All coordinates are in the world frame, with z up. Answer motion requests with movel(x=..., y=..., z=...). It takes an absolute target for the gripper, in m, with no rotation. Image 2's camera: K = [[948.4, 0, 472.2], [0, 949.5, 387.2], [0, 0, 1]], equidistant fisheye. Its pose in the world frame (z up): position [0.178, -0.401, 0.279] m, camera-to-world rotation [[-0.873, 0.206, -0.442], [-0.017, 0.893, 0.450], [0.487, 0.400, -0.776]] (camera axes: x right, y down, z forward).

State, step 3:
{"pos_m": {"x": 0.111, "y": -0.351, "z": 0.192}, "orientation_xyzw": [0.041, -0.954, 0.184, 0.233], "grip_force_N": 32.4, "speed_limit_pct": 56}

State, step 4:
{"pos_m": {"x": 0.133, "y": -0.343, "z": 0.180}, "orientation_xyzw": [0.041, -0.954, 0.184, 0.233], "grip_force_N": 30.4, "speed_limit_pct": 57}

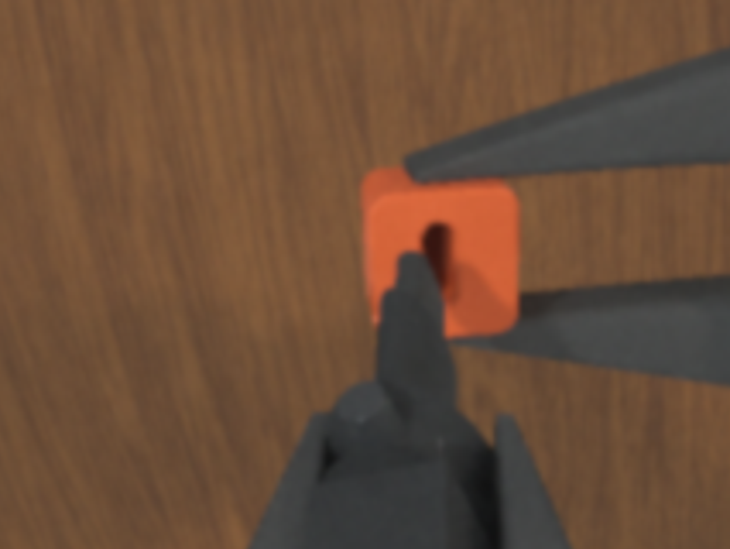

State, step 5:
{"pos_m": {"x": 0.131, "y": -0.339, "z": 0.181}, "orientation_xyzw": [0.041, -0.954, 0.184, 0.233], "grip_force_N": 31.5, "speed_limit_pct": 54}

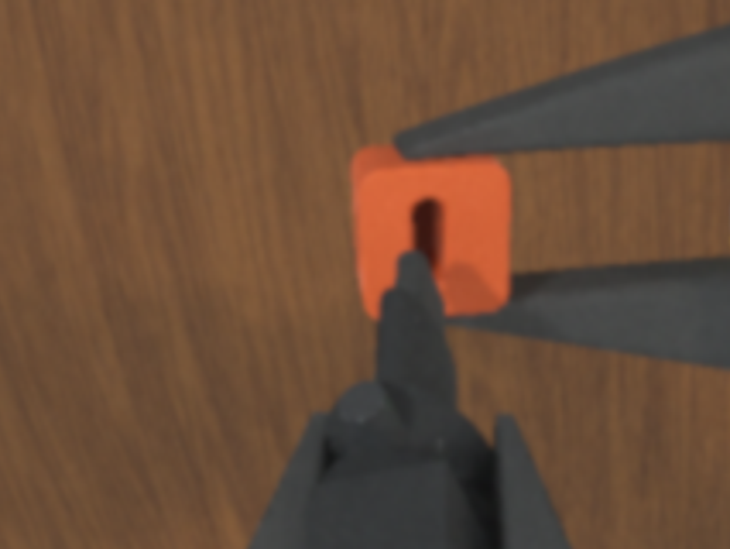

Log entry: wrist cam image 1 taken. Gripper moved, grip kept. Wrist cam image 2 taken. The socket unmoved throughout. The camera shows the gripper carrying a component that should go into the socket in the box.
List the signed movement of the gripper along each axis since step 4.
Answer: {"x": -0.002, "y": 0.004, "z": 0.001}

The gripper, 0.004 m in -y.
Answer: movel(x=0.131, y=-0.343, z=0.181)

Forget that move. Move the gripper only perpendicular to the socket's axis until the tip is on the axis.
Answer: movel(x=0.129, y=-0.342, z=0.182)
